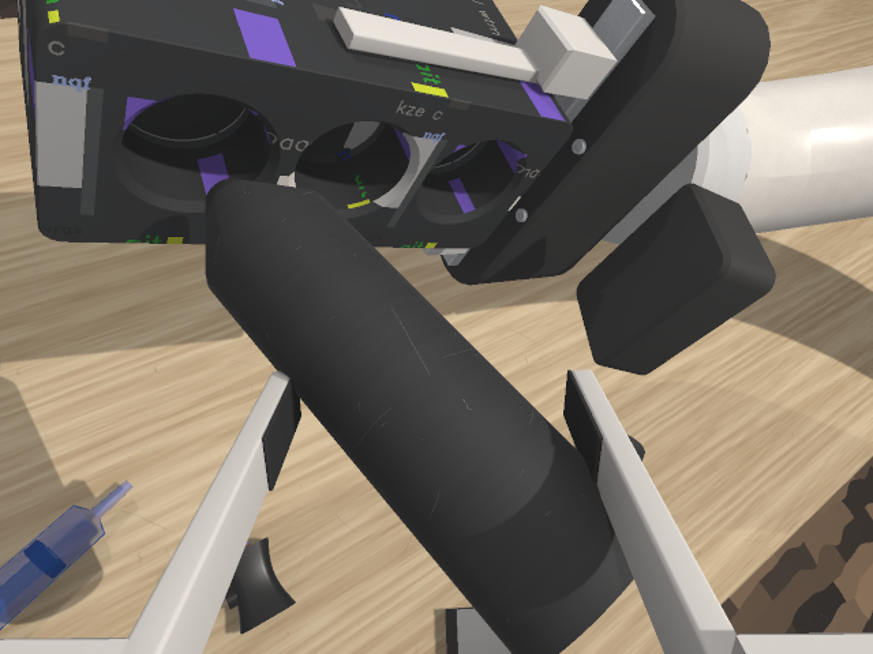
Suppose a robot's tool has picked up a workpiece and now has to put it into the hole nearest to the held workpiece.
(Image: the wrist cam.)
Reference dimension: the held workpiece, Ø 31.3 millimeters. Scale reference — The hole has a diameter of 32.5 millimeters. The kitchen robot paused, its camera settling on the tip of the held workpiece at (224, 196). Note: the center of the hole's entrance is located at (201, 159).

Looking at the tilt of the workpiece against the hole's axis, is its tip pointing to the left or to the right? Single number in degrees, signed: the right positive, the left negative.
-21
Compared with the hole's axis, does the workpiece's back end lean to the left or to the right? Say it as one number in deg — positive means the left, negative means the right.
-21
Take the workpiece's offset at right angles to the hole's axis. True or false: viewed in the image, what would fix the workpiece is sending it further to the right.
False
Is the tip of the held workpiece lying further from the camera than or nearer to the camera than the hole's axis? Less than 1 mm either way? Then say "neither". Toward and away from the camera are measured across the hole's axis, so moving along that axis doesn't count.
further
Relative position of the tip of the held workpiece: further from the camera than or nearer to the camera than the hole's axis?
further
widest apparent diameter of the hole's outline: 150 px
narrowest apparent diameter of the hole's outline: 105 px
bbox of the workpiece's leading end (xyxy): [205, 178, 243, 213]
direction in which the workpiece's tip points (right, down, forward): [-0.66, -0.67, 0.32]
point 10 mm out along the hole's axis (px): (209, 191)
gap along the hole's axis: 10.7 mm
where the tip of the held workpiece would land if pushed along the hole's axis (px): (215, 161)
